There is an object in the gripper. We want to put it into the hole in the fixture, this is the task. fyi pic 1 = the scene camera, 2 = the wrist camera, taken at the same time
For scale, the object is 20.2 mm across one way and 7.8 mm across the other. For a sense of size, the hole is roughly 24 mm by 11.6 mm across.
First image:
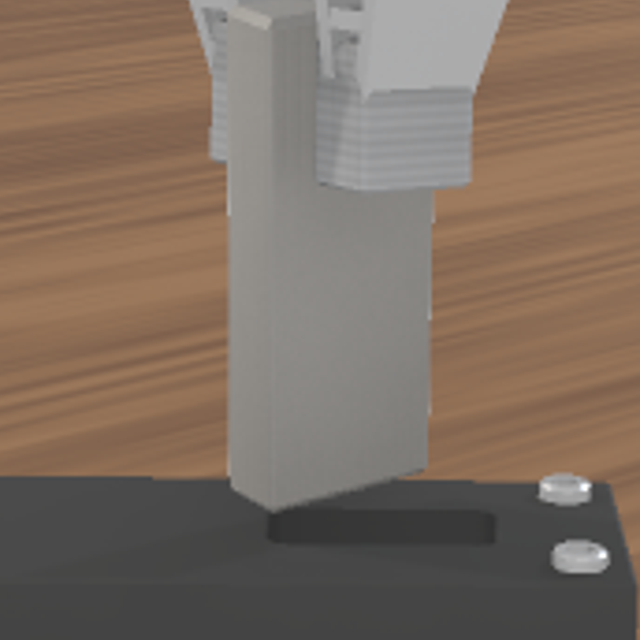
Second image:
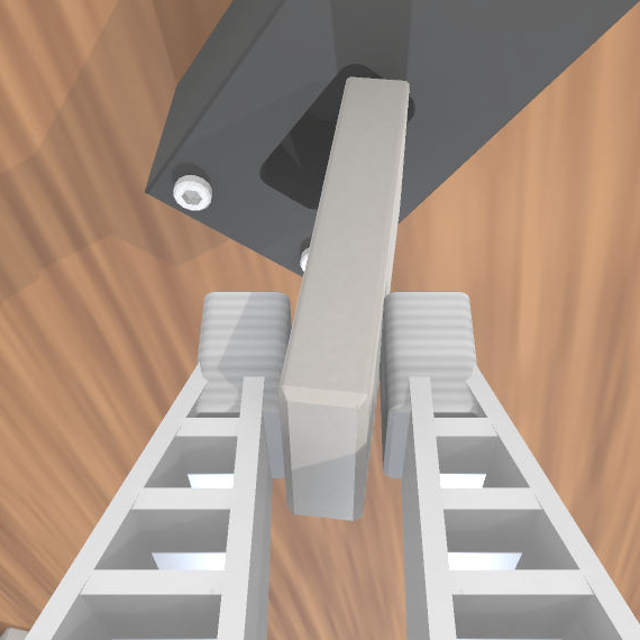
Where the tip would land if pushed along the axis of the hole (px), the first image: [329, 517]
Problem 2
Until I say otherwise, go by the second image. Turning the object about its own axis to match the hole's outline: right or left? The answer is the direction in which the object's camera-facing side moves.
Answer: Right
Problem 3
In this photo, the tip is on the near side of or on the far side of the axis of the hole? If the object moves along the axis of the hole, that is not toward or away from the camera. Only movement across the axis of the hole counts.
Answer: Near side
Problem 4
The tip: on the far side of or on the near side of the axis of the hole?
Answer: Near side
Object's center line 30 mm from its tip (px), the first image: [331, 206]
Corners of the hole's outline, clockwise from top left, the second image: [351, 56], [423, 106], [319, 214], [252, 176]
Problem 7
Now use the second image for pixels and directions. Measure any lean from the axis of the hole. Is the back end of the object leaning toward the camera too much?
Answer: Yes
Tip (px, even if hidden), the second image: [375, 145]
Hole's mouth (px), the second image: [333, 142]
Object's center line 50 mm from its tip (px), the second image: [324, 456]
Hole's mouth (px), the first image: [382, 526]
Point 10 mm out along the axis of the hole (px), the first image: [384, 434]
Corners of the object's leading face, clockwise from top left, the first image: [237, 493], [384, 455], [420, 474], [272, 513]
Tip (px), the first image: [329, 483]
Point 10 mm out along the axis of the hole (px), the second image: [329, 191]
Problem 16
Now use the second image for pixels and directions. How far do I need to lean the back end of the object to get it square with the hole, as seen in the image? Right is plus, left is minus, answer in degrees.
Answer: 4°
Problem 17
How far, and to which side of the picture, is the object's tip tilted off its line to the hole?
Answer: 4° to the right
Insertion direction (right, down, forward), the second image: [0.06, -0.79, 0.61]
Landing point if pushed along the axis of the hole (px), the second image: [376, 128]
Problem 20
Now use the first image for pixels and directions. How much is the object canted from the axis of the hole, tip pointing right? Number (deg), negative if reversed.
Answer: 0
